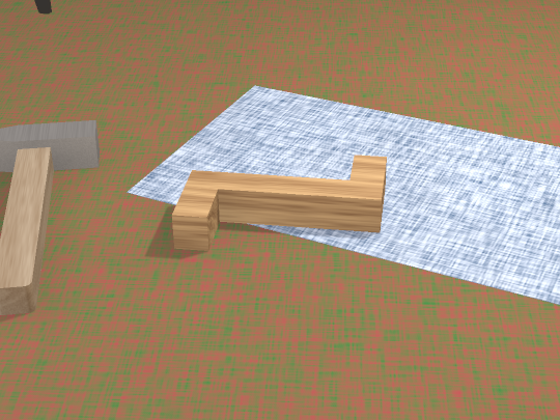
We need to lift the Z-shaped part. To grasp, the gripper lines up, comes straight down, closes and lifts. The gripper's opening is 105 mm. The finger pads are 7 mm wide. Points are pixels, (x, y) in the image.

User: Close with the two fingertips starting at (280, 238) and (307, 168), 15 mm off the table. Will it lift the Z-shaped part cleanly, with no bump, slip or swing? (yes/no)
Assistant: yes
